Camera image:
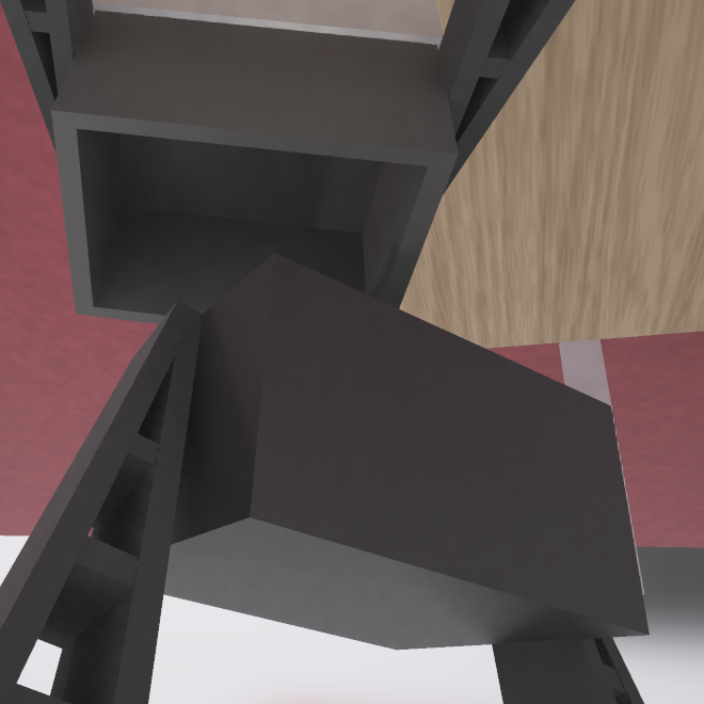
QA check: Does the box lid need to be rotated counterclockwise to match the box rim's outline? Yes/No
Yes

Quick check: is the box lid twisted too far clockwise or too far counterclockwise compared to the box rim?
clockwise

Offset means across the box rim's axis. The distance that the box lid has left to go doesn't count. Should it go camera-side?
Yes.

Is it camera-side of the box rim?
No.

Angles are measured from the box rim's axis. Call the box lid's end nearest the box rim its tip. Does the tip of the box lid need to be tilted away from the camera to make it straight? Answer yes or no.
yes

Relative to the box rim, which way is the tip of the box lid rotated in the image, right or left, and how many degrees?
Right, 1.5 degrees

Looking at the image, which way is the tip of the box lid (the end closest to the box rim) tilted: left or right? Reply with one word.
right

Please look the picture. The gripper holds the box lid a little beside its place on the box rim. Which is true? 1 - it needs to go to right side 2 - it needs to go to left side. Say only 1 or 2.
2
